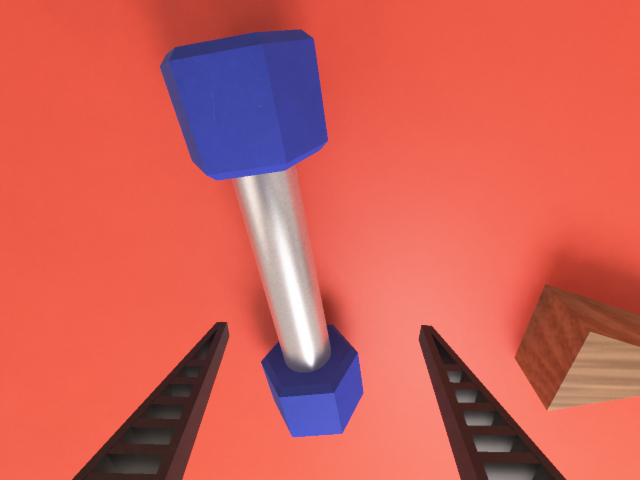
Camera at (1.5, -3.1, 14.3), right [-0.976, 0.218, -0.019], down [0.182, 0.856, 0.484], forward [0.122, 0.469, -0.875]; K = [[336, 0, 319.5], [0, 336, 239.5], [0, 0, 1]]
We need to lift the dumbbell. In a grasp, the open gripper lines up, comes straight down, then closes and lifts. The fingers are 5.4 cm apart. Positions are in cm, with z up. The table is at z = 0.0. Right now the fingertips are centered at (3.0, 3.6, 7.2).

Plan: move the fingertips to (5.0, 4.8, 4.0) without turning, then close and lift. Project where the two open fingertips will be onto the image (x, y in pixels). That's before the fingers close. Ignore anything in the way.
(210, 299) and (349, 302)

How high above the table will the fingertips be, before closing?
4.0 cm

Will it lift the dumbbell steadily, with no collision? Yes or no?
No

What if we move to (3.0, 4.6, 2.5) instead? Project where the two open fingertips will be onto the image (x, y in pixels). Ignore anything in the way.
(265, 266) and (394, 267)

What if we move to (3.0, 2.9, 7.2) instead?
(219, 310) and (417, 313)

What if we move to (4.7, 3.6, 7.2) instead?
(173, 337) and (360, 341)

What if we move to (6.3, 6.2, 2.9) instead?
(203, 314) and (325, 316)

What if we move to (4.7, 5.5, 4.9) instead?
(218, 329) and (362, 332)

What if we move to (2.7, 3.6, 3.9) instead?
(259, 262) and (405, 264)
